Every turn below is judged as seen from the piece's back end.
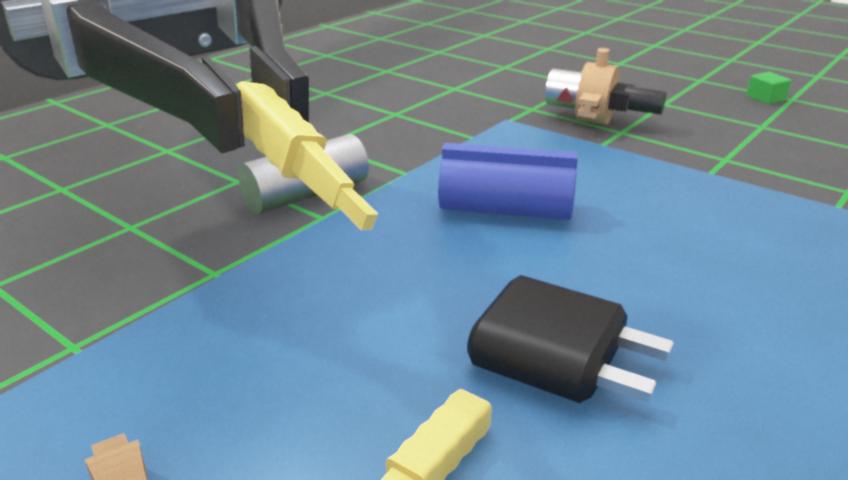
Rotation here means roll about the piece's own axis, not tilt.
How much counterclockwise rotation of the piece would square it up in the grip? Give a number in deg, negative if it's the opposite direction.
-20
